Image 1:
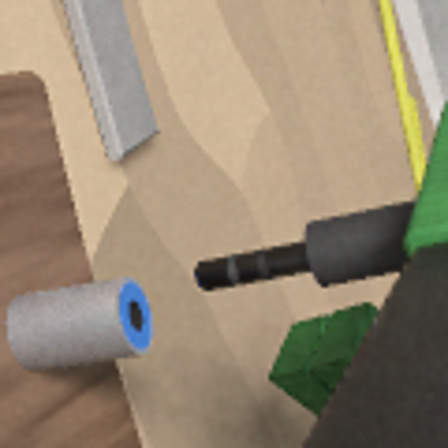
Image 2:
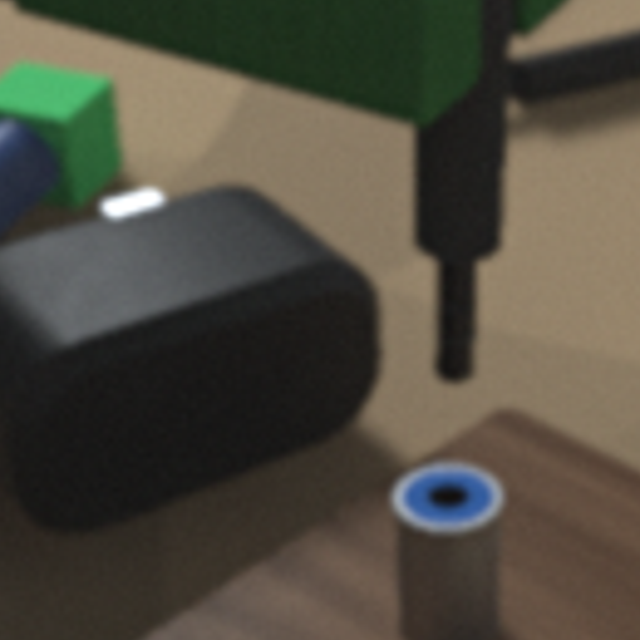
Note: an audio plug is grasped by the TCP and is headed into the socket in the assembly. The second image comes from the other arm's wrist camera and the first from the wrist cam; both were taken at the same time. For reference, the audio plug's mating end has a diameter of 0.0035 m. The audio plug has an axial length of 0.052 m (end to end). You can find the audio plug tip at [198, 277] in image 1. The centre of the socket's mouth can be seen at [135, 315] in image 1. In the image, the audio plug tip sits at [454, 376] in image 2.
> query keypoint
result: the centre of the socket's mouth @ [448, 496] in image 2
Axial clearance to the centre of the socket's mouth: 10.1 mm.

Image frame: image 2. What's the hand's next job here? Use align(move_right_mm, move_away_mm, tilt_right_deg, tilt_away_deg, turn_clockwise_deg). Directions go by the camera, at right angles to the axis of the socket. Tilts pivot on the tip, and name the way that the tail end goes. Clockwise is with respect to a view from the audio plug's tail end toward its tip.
align(-0.6, -4.1, -1, 2, 0)
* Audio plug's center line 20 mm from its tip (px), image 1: [369, 243]
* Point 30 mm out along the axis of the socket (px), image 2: [445, 199]
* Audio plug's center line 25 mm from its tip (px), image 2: [460, 122]
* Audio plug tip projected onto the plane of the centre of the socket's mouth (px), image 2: [455, 468]
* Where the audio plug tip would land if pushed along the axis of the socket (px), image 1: [119, 291]
